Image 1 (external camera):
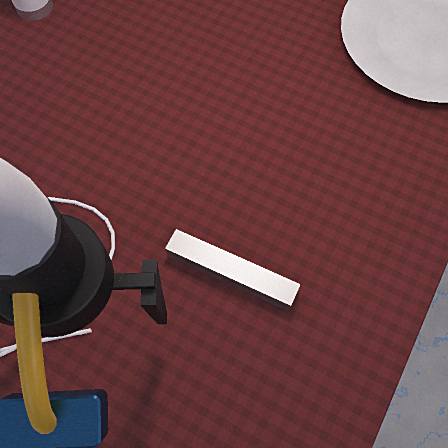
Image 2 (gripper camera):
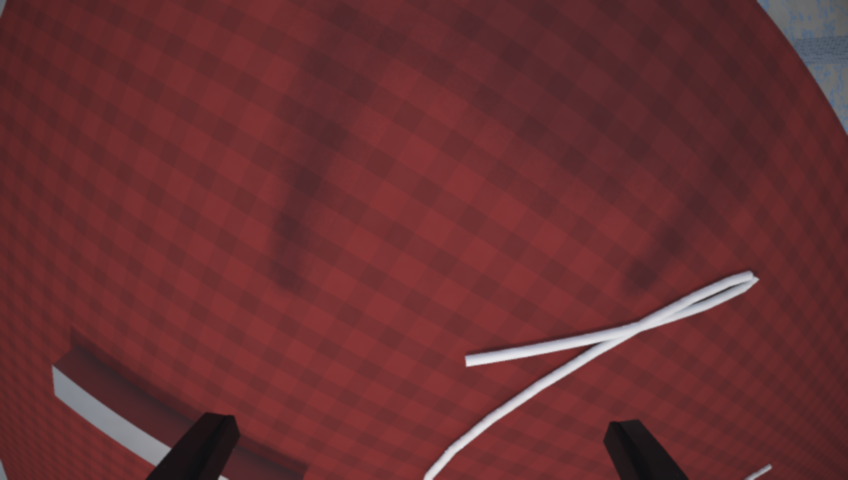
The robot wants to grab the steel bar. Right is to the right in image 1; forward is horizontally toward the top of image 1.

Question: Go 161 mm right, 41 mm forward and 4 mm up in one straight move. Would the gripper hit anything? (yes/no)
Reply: no
